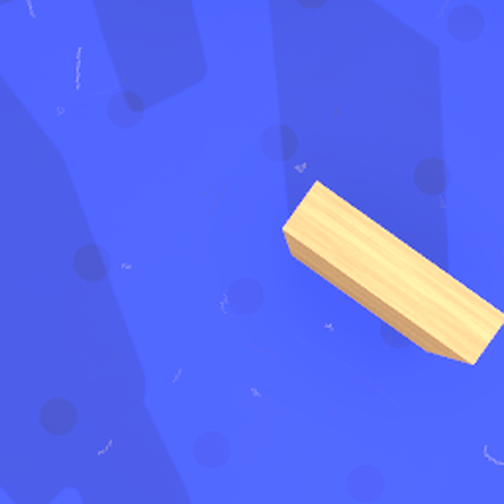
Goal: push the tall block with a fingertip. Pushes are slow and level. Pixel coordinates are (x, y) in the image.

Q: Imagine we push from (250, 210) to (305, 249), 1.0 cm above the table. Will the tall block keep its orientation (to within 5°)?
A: Yes
